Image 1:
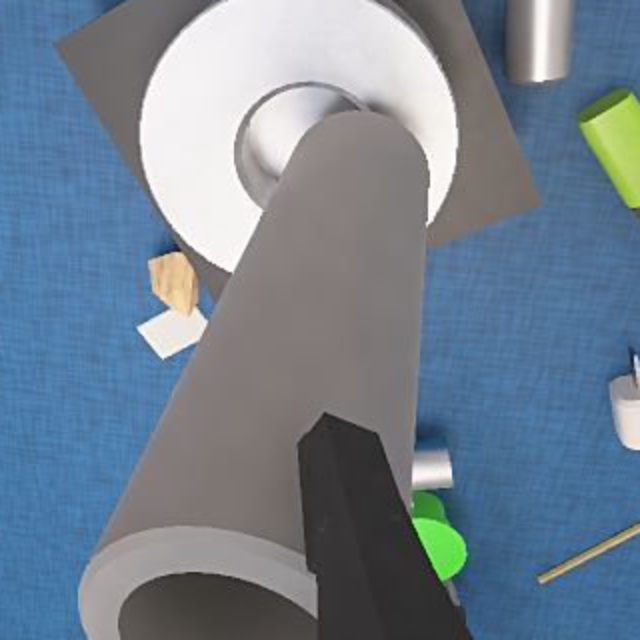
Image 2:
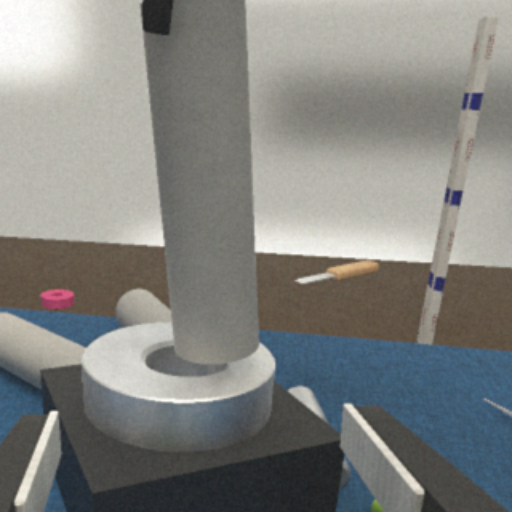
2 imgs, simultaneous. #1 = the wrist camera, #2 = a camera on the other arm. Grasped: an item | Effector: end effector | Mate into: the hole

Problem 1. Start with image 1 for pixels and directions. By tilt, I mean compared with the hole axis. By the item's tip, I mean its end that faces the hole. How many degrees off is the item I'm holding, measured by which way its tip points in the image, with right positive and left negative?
6°

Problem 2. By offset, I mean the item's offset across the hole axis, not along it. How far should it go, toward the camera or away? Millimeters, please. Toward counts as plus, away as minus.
+3 mm

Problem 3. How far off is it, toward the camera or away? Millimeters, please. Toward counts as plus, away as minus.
-3 mm

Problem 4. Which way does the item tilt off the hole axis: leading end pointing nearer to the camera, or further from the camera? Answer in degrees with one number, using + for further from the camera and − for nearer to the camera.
-2
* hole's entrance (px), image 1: (308, 156)
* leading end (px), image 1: (357, 178)
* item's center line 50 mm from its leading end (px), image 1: (331, 276)
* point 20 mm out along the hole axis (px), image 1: (304, 185)
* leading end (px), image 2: (216, 345)
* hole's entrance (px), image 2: (186, 357)
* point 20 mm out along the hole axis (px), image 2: (187, 313)
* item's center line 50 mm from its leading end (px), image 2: (208, 229)
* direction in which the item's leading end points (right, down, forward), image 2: [0.10, 0.92, 0.38]
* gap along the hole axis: 7 mm
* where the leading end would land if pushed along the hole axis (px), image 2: (215, 361)
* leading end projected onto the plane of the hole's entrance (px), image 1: (357, 167)
